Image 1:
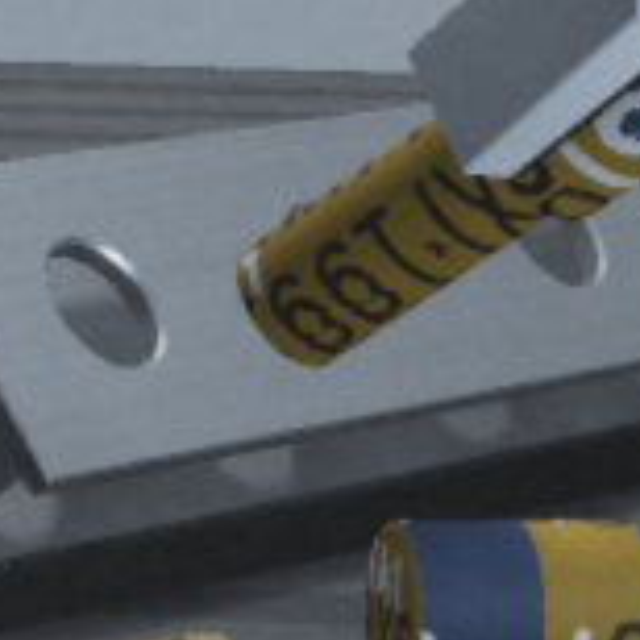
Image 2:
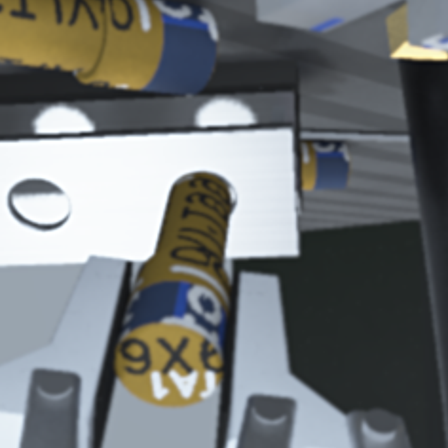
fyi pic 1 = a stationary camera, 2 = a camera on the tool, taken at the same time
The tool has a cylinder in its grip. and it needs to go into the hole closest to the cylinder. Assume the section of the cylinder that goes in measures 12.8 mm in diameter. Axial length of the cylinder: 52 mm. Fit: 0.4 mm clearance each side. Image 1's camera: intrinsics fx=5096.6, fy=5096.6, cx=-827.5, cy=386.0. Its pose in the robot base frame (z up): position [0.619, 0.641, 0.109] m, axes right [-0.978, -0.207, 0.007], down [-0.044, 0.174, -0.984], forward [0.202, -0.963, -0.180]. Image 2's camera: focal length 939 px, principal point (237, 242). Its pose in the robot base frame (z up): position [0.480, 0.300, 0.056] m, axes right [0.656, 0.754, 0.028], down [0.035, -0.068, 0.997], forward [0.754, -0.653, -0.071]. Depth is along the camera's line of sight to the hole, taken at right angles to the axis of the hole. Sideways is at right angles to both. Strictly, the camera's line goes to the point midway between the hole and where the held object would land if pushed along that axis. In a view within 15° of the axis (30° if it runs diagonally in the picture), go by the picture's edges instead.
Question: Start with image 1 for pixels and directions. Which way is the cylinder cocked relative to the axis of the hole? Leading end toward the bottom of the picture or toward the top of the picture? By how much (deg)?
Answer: Up, 3°
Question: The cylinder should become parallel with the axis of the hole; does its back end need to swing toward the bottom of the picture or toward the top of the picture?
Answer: Up
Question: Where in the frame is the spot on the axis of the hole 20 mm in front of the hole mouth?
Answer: (248, 189)
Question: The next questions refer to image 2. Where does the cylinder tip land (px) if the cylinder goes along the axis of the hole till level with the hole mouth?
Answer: (207, 152)
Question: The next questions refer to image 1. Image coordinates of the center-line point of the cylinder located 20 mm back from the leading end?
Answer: (449, 195)
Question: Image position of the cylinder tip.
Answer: (289, 304)
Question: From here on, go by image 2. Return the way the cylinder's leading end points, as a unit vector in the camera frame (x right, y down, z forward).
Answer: [0.06, -0.53, 0.84]
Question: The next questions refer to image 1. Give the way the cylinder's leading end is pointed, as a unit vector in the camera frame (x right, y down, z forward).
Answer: [-0.55, 0.47, 0.69]
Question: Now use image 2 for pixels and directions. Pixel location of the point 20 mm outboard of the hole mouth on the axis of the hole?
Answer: (196, 251)
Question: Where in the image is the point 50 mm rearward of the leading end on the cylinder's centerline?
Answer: (168, 362)
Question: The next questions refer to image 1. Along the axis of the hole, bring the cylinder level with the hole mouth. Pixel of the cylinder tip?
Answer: (152, 410)
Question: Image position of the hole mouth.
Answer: (105, 303)
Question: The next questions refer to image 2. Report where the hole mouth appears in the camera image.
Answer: (204, 198)
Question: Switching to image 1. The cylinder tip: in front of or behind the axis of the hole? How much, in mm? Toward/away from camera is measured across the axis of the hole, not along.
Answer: In front, 5.1 mm
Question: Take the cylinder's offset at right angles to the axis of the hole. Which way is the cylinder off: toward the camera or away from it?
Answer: Toward the camera, 5.1 mm.
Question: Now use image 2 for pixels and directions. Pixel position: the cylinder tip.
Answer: (200, 200)
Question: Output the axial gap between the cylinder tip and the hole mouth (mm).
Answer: 18.9 mm
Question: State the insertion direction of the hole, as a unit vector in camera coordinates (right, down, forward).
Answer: [0.05, -0.57, 0.82]
